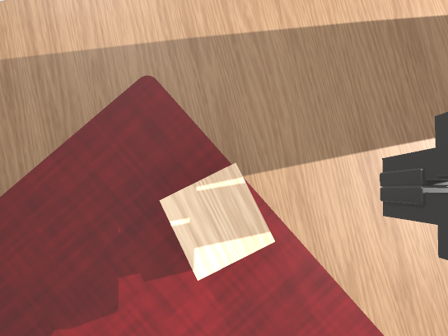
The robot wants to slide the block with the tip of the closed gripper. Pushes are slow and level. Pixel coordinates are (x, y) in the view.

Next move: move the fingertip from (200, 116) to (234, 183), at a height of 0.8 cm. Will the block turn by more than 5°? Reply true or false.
true
